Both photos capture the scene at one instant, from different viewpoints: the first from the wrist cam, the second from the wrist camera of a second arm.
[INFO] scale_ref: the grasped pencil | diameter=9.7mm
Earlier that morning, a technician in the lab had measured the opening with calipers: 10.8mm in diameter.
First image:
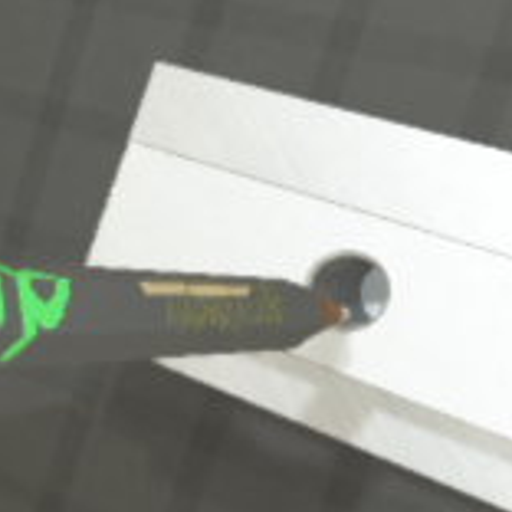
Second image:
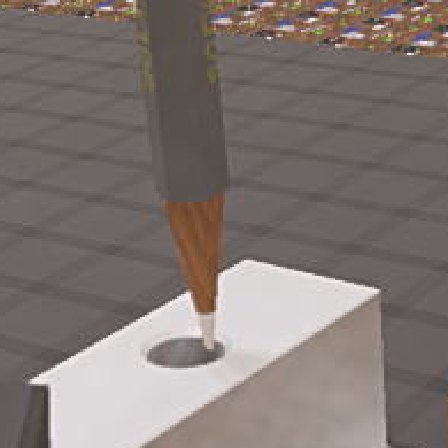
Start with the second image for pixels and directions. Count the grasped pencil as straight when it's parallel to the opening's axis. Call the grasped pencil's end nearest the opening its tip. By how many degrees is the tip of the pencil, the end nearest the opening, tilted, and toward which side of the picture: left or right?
1.7° to the right
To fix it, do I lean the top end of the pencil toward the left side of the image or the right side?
Right side
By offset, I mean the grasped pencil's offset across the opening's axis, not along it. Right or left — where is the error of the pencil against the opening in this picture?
Right
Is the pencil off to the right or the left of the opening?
It's off to the right.
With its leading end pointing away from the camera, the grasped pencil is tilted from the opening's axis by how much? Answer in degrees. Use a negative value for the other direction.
4.1
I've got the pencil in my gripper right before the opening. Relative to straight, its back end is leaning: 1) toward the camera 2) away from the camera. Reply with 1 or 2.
1
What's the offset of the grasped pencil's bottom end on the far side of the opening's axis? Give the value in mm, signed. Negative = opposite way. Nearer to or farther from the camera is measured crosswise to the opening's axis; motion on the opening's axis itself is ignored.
-1.0
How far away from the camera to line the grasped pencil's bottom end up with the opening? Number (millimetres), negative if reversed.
1.0
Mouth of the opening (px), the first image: (345, 291)
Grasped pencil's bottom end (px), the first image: (346, 313)
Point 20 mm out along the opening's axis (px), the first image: (309, 289)
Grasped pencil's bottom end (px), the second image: (210, 348)
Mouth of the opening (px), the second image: (185, 347)
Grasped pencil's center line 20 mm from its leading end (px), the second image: (195, 211)
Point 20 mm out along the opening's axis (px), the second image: (174, 207)
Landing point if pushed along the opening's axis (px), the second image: (210, 349)
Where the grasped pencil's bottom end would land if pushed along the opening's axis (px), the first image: (346, 313)
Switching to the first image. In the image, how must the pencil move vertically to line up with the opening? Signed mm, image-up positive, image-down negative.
+3.4 mm
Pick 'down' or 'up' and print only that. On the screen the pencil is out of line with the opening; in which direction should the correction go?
up
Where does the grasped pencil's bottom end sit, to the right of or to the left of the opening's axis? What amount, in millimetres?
Right, 0.1 mm
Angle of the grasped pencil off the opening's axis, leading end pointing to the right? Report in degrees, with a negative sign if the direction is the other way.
4.4
